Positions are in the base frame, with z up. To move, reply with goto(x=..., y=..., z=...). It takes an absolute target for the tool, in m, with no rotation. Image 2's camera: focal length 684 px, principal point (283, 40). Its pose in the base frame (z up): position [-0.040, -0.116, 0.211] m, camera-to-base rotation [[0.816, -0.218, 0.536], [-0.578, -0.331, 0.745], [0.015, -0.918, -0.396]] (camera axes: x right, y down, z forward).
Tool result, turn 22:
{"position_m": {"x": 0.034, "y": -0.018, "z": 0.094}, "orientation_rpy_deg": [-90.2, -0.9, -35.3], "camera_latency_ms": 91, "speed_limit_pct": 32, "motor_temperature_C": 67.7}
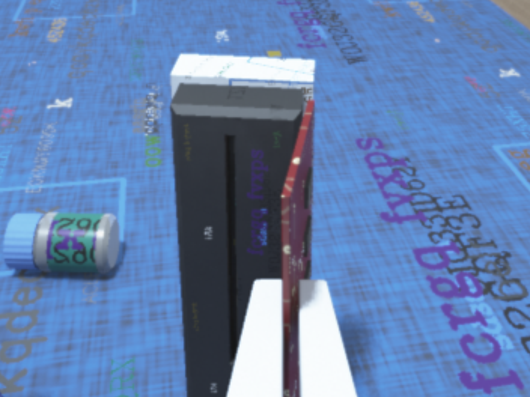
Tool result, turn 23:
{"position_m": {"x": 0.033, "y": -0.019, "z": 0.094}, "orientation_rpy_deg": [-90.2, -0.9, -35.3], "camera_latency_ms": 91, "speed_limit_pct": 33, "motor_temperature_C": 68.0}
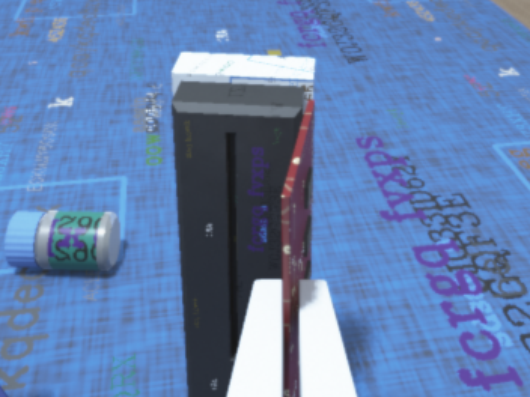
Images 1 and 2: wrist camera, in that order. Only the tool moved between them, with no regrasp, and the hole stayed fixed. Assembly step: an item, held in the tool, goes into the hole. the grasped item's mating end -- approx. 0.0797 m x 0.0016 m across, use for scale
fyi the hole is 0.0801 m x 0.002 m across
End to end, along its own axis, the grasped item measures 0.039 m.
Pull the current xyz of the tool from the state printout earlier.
{"x": 0.033, "y": -0.019, "z": 0.094}

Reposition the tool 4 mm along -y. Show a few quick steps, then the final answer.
Now at {"x": 0.033, "y": -0.019, "z": 0.094}
Move by {"x": 0.000, "y": -0.004, "z": 0.000}
x: 0.033 + 0.000 = 0.033
y: -0.019 - 0.004 = -0.023
z: 0.094 + 0.000 = 0.094
Answer: goto(x=0.033, y=-0.023, z=0.094)
